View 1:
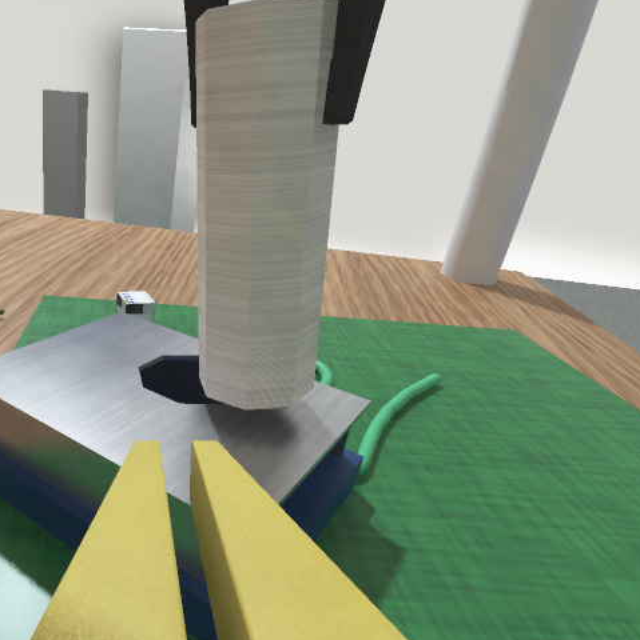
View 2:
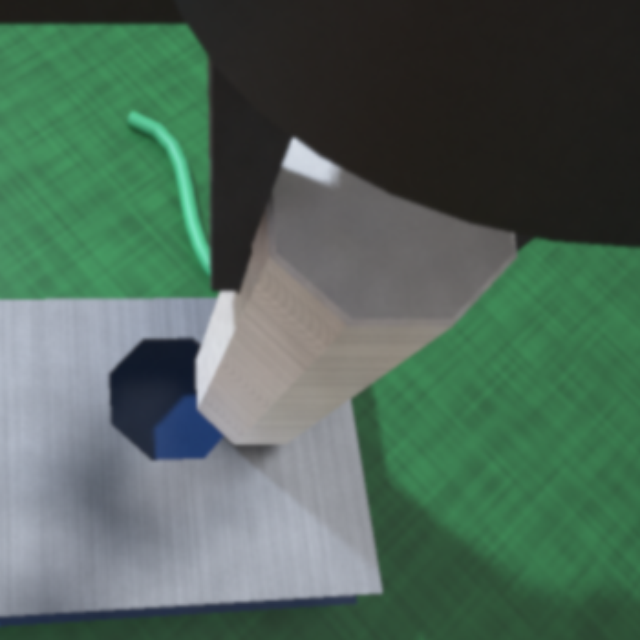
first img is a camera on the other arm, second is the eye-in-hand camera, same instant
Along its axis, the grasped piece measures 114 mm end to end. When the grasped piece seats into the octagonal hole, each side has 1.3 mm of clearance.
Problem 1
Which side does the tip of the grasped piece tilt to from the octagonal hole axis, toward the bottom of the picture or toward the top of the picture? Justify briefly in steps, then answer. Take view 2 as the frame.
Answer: Tip at [256, 385]
50 mm back along its center line: [293, 336]
If it were straight, that would be at [313, 321]
The difference has a component of 14.6 px toward the bottom of the picture
At about 3.8 px/mm, that's 14.6 / 3.8 = 3.8 mm
Its upper end leans asin(3.8 / 50) = 4° that way, so its tip points toward the top of the picture
Final answer: up
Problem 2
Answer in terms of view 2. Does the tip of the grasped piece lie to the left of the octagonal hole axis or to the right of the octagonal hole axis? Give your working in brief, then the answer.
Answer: Tip at [256, 385], octagonal hole at [173, 397]
Gap along the axis ≈ 6.8 mm
Pushed straight in, it lands at [250, 392]
Its miss has a component of 78.2 px right
Scale that way ≈ 3.07 px/mm
Offset = 78.2 / 3.07 = 25.5 mm
Final answer: right
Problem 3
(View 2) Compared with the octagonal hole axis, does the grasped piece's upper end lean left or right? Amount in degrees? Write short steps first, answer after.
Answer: Tip at [256, 385]
50 mm back along its center line: [293, 336]
If it were straight, that would be at [313, 321]
The difference has a component of 20.7 px left
At about 3.98 px/mm, that's 20.7 / 3.98 = 5.2 mm
Its upper end leans asin(5.2 / 50) = 6° that way, so its tip points right
Final answer: 6 degrees left
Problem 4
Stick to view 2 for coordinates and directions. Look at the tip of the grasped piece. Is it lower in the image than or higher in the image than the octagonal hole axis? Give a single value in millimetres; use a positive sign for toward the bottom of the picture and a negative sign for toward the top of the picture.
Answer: -2.5
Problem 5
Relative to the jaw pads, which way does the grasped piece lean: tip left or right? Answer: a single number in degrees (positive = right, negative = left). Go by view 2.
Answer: 0
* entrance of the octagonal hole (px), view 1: [191, 377]
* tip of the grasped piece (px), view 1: [254, 383]
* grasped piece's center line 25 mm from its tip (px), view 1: [256, 319]
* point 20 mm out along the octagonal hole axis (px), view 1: [197, 330]
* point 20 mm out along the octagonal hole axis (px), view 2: [184, 376]
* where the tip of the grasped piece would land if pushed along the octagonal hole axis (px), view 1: [251, 400]
